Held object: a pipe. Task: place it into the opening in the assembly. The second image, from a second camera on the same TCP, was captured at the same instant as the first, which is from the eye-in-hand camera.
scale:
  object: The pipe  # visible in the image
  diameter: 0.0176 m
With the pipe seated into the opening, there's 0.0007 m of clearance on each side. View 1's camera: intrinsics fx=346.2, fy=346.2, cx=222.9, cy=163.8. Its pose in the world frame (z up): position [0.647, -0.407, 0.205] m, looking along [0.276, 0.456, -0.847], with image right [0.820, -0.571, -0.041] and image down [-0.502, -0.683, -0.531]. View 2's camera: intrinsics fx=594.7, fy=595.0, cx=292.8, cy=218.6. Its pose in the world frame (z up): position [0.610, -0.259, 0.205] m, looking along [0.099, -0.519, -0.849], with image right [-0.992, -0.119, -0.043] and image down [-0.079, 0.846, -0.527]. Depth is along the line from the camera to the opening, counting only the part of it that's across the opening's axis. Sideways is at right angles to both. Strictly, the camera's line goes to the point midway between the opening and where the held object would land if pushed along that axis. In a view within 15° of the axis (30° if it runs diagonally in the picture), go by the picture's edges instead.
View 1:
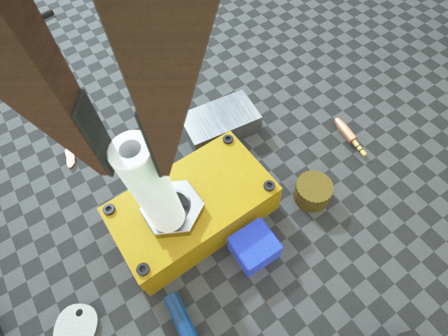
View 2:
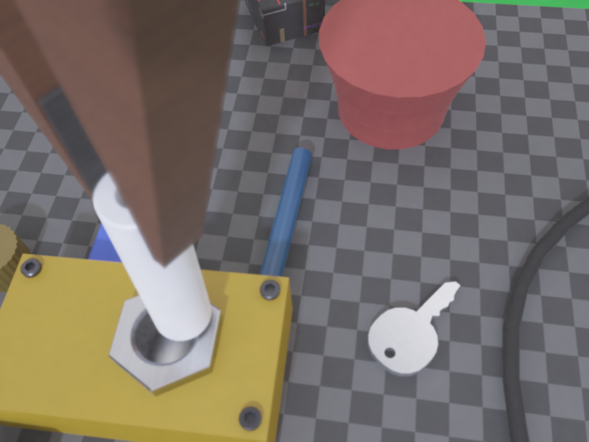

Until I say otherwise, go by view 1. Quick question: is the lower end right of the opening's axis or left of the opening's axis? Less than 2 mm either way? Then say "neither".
left
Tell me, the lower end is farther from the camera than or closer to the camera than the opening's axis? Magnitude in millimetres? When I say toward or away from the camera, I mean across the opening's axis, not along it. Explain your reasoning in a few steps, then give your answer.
View 1: lower end at (168, 216), opening at (171, 205)
View 2: lower end at (182, 313), opening at (164, 332)
Let g be the gap along the axis, d the offset away from view 1's camera, and s the offset to the right in view 1
s ≈ -3.7 mm
In view 1 it looks -4.9 mm out along the axis: 0.46 g + 0.89 d + 0.02 s = -4.9
In view 2 it looks 1.9 mm out along the axis: 0.43 g - 0.55 d + 0.71 s = 1.9
Solving: g = 2.2 mm, d = -6.5 mm
Answer: closer, 6.5 mm
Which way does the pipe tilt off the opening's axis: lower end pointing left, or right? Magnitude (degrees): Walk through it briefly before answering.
Lower end at (168, 216)
50 mm back along its center line: (142, 170)
If it were straight, that would be at (147, 167)
The difference has a component of 5.7 px left
At about 2.5 px/mm, that's 5.7 / 2.5 = 2.3 mm
Its upper end leans asin(2.3 / 50) = 3° that way, so its lower end points right
Answer: right, 3 deg
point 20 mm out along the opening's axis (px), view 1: (164, 188)
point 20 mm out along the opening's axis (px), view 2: (148, 305)
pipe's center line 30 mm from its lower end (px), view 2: (165, 269)
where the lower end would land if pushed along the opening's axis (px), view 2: (184, 316)
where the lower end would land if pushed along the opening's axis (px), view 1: (169, 218)
